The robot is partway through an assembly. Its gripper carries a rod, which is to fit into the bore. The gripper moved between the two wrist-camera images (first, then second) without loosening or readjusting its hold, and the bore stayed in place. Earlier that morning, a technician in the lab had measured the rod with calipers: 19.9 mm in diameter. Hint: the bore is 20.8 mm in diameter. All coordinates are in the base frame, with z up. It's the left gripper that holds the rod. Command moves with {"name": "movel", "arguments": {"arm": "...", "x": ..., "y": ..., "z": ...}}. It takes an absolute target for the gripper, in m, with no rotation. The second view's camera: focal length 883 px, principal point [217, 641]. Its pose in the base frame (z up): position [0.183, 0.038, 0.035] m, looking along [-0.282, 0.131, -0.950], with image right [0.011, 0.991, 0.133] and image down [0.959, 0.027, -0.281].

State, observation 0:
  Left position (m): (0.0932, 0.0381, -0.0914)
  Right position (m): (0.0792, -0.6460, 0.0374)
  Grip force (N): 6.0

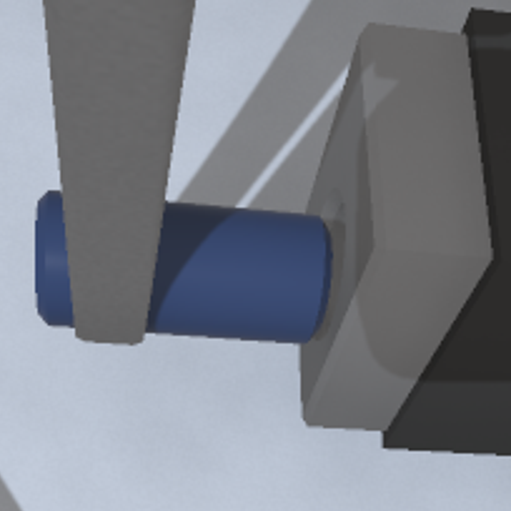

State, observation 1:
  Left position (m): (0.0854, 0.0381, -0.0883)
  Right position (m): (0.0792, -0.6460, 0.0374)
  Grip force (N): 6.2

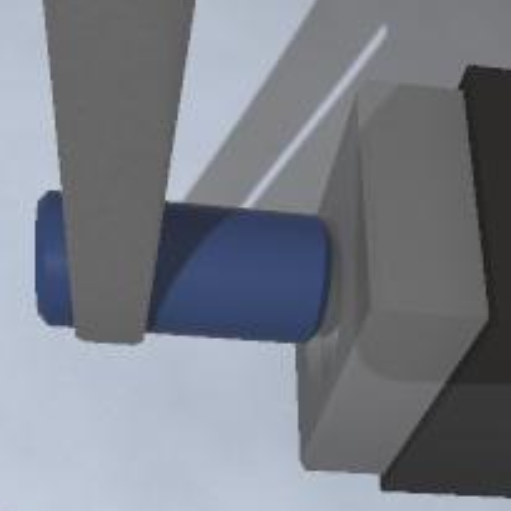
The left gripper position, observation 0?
(0.0932, 0.0381, -0.0914)

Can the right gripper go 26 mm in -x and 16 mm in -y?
{"name": "movel", "arguments": {"arm": "right", "x": 0.0532, "y": -0.6620, "z": 0.0374}}
